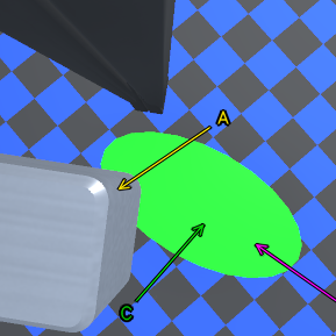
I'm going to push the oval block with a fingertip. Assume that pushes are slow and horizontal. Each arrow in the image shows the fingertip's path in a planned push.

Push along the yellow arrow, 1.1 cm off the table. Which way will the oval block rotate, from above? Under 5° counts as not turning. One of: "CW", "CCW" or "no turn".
CCW
